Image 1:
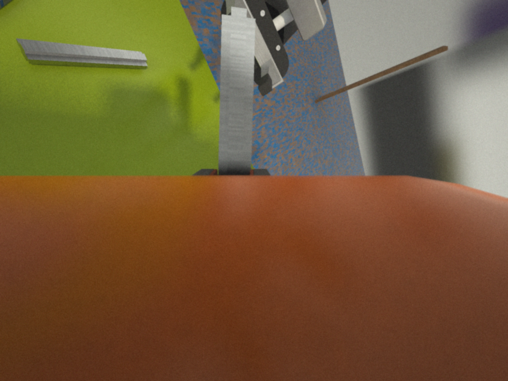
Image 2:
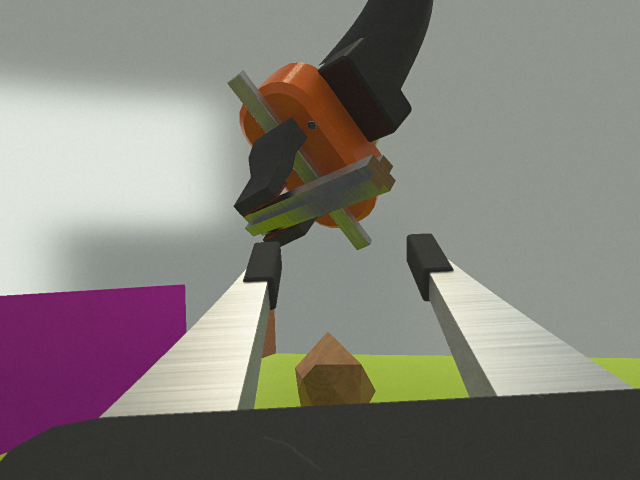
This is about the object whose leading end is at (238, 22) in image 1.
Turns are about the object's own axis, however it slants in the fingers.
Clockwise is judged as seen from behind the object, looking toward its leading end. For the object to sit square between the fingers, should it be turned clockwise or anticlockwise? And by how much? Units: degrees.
6° anticlockwise
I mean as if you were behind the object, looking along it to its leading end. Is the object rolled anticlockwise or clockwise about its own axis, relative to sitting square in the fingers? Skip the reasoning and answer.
Clockwise
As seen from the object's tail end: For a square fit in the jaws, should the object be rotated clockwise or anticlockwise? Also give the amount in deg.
6° anticlockwise
